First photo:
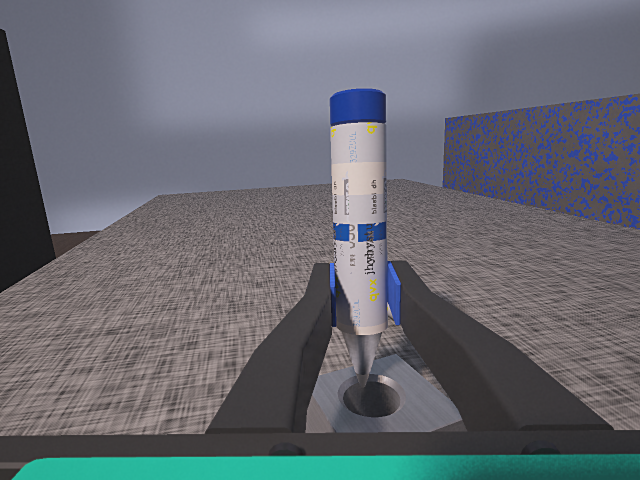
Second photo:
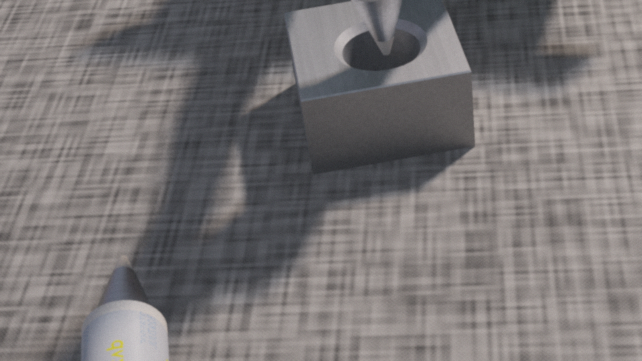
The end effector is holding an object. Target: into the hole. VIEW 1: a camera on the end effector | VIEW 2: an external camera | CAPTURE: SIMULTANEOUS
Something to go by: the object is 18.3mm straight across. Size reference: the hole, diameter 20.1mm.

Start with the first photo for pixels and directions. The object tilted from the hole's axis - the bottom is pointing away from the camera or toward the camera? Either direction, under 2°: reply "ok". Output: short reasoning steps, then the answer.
Bottom at (362,386)
50 mm back along its center line: (360,251)
If it were straight, that would be at (360,254)
The difference has a component of 4.4 px away from the camera
At about 0.85 px/mm, that's 4.4 / 0.85 = 5.2 mm
Its tail end leans asin(5.2 / 50) = 6° that way, so its bottom points toward the camera
Final answer: toward

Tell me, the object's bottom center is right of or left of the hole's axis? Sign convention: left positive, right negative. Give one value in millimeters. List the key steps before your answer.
Bottom at (362,386), hole at (371,393)
Gap along the axis ≈ 0.2 mm
Pushed straight in, it lands at (362,386)
Its miss has a component of 8.5 px left
Scale that way ≈ 2.81 px/mm
Offset = 8.5 / 2.81 = 3.0 mm
Final answer: 3.0

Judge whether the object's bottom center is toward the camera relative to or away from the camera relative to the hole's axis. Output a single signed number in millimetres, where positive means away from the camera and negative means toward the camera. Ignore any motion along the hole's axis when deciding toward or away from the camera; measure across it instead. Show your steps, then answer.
The first photo: bottom at (362,386), hole at (371,393)
The second photo: bottom at (386,52), hole at (380,43)
Let g be the gap along the axis, d the offset away from the first photo's camera, and s the offset to the right in the first photo
s ≈ -3.0 mm
In the first photo it looks 2.5 mm out along the axis: 0.81 g + 0.59 d + 0.01 s = 2.5
In the second photo it looks -2.4 mm out along the axis: 0.83 g - 0.51 d + 0.22 s = -2.4
Solving: g = 0.3 mm, d = 3.9 mm
Final answer: 3.9

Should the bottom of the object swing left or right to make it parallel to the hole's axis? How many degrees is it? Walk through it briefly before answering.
Bottom at (362,386)
50 mm back along its center line: (360,251)
If it were straight, that would be at (360,254)
The difference has a component of 0.6 px left
At about 2.97 px/mm, that's 0.6 / 2.97 = 0.2 mm
Its tail end leans asin(0.2 / 50) = 0° that way
Final answer: 0°

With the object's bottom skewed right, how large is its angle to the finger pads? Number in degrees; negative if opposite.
0
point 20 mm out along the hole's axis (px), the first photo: (370,343)
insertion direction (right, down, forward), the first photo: [0.05, 0.97, 0.25]
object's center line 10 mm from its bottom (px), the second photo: (381,21)
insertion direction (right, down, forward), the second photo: [0.12, 0.76, 0.64]
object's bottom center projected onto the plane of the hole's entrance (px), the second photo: (386,53)

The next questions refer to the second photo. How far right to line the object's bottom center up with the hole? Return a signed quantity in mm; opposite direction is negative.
-1.2

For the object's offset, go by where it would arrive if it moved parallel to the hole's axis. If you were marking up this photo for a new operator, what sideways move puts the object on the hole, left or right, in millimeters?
Left, 1.2 mm
